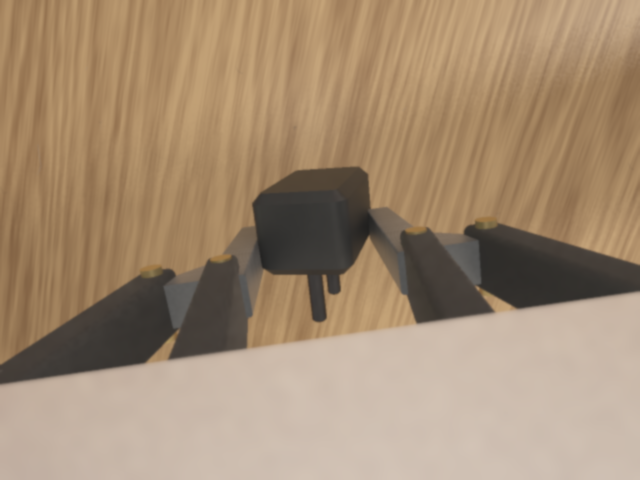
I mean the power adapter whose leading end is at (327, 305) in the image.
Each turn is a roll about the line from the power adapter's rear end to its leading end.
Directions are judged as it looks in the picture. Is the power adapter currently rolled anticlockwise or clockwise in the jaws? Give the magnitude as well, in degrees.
Clockwise, 17°
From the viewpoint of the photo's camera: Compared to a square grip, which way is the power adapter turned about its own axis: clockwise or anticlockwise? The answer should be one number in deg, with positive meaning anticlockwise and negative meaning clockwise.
-17
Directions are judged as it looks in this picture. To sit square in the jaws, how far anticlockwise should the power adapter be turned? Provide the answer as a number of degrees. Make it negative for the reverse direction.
17
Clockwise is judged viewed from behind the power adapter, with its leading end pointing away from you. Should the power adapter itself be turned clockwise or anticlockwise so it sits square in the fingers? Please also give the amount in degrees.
Anticlockwise, 17°
